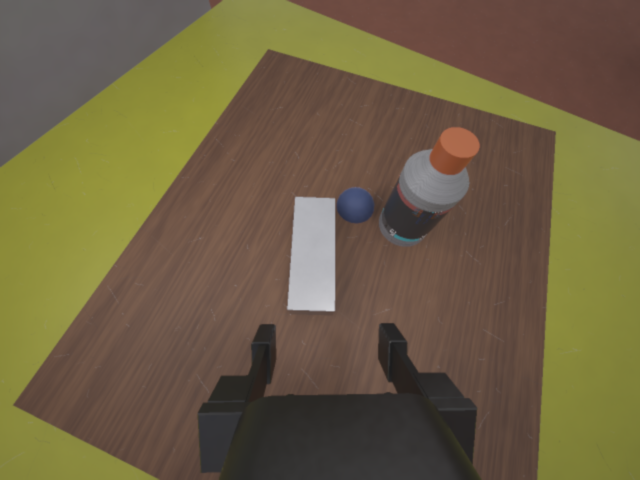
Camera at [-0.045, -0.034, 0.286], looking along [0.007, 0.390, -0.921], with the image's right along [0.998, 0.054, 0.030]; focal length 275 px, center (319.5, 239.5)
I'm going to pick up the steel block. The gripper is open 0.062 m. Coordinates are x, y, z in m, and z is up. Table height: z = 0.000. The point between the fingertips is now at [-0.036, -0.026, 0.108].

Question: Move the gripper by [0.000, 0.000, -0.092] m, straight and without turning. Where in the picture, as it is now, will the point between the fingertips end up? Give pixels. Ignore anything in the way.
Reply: [321, 346]

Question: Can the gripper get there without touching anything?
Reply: Yes.

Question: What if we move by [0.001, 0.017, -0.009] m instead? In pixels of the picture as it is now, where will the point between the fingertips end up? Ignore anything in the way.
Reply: [329, 315]

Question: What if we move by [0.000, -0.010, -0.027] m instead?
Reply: [324, 359]

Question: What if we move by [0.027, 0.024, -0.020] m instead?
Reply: [365, 309]

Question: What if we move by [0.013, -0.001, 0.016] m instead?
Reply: [352, 343]

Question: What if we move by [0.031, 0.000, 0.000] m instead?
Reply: [378, 345]

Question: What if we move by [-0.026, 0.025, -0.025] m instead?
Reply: [291, 304]

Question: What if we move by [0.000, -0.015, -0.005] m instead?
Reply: [326, 368]
